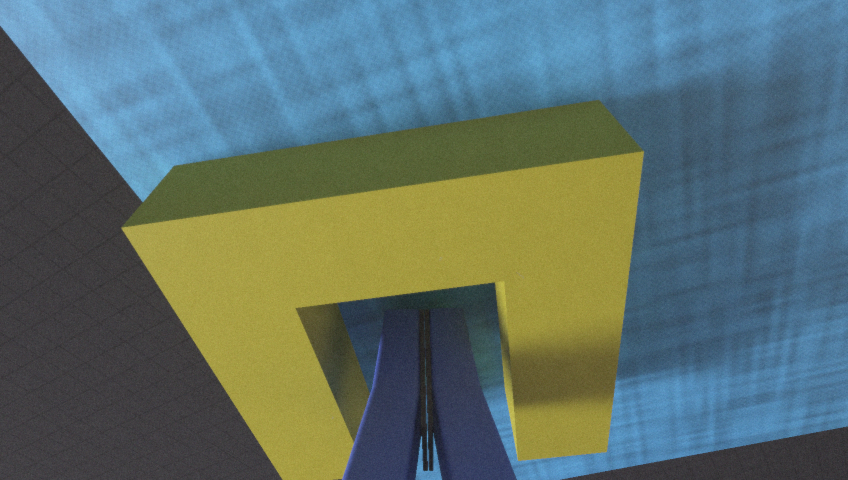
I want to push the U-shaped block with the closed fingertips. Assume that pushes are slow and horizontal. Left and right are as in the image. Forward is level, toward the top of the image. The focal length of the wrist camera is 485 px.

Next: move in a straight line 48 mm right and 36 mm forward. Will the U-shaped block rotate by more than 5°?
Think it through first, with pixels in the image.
The push goes from (424, 333) to (626, 225).
In the image, it goes mostly right.
The center of mass is at (410, 306). Projected to the push's height, it's at (411, 293).
The push's line passes below the center of mass.
Pushing right, below the center of mass, turns it counterclockwise.
Answer: Yes.

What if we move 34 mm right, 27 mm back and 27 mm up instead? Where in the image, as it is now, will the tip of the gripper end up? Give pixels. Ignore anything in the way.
(551, 476)
